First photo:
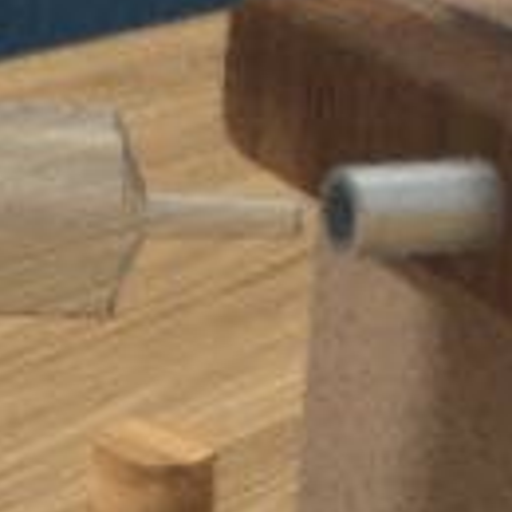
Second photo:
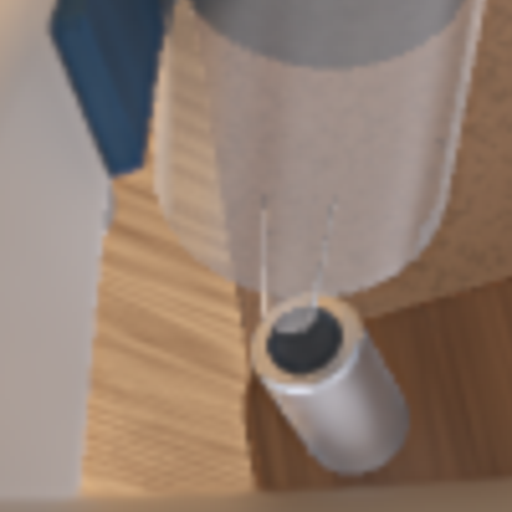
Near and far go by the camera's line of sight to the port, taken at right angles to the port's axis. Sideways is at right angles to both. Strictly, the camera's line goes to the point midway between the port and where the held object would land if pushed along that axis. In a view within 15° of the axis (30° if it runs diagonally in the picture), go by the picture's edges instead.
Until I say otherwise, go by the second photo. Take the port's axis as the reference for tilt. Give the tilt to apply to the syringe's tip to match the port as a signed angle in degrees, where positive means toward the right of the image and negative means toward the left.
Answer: +19°
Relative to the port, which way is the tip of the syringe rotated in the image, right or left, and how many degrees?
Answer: Left, 19 degrees
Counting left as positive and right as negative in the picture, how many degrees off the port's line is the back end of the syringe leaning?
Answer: -19°
